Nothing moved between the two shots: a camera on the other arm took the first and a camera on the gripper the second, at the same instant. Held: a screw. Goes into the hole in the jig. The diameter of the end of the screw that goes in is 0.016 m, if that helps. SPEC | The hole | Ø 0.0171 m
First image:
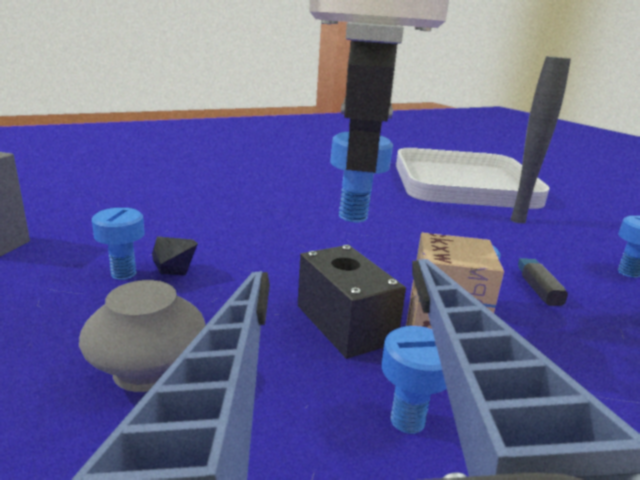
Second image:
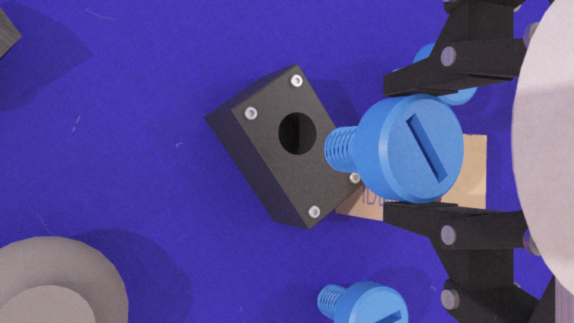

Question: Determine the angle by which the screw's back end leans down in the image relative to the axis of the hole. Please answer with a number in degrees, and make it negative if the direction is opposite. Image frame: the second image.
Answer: 1
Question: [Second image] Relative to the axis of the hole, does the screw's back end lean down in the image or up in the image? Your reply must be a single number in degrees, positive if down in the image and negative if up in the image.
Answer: 1
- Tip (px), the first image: (353, 216)
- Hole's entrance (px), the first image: (345, 263)
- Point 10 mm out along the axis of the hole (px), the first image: (347, 248)
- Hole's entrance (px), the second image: (297, 133)
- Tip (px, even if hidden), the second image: (342, 149)
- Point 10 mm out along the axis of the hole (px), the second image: (309, 132)
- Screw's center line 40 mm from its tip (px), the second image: (420, 148)
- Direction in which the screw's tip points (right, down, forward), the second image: [-0.45, -0.02, 0.89]
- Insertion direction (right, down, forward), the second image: [-0.43, 0.00, 0.90]
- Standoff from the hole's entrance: 32 mm
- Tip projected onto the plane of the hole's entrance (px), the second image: (301, 151)
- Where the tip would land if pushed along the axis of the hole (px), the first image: (347, 269)
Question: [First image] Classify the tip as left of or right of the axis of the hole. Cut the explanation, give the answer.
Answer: Right
